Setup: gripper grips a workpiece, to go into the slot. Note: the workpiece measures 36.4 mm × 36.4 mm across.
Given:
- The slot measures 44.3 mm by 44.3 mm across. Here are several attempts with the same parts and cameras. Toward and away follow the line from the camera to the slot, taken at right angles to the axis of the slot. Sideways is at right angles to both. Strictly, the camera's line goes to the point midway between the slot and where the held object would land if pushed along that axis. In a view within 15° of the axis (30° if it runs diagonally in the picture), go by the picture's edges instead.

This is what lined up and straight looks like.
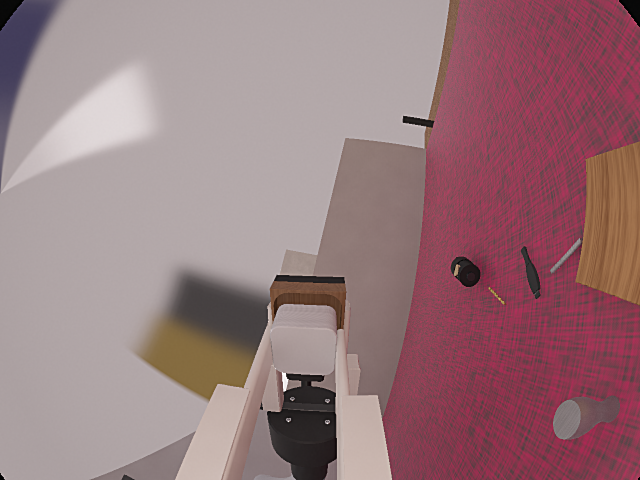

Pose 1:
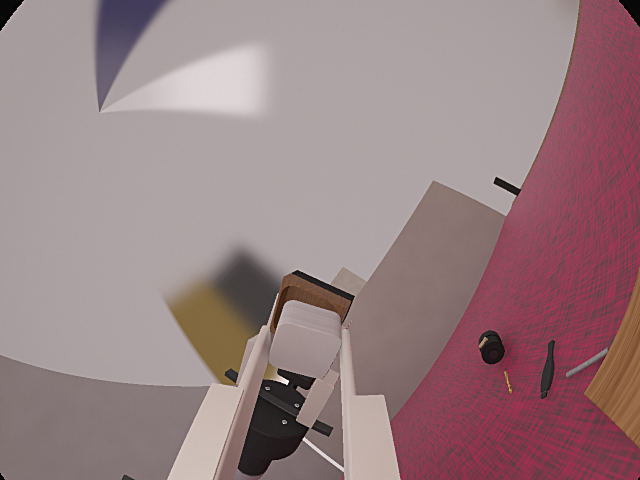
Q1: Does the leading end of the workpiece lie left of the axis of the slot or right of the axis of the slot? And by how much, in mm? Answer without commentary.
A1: Right, 5 mm
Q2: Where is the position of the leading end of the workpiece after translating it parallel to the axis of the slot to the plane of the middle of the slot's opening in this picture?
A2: (314, 320)
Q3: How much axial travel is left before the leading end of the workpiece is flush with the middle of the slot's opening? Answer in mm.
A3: 12 mm

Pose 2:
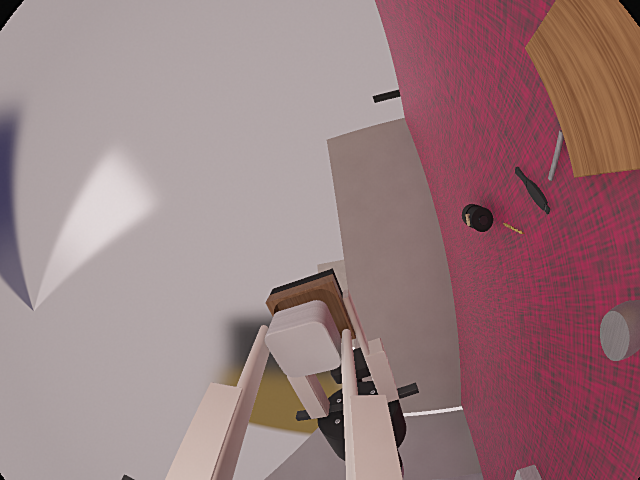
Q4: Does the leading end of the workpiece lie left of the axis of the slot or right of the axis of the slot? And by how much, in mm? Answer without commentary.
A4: Left, 2 mm
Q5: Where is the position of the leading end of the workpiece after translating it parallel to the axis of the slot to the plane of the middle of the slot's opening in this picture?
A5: (308, 320)
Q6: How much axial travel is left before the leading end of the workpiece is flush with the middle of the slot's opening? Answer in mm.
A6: 10 mm

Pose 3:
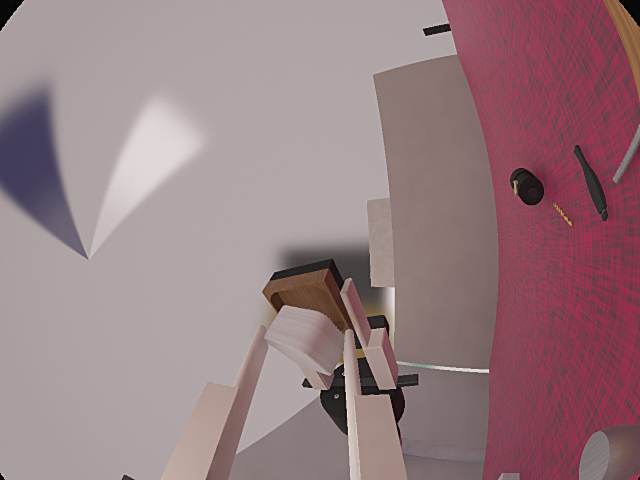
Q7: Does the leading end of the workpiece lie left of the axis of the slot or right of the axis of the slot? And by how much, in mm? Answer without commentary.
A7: Right, 8 mm
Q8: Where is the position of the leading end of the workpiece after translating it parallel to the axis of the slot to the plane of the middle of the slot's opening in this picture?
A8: (320, 310)
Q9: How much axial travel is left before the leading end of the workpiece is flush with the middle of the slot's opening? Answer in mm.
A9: 12 mm

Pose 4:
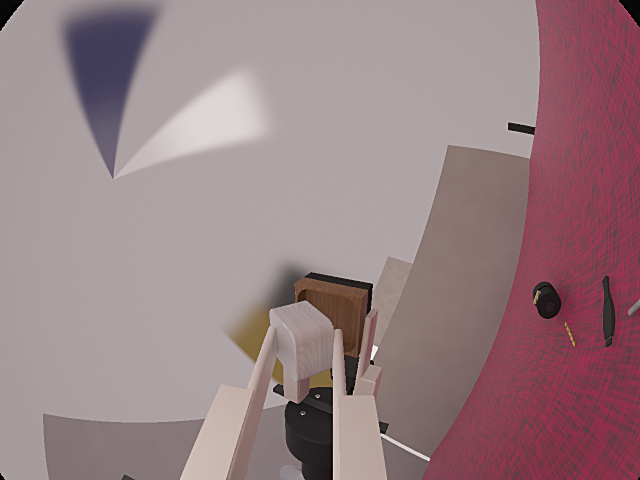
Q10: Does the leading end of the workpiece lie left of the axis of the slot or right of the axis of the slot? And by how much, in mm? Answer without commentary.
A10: Right, 1 mm
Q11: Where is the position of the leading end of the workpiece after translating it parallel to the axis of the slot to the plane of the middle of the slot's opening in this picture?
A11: (328, 322)
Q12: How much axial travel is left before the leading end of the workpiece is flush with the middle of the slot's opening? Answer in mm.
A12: 15 mm
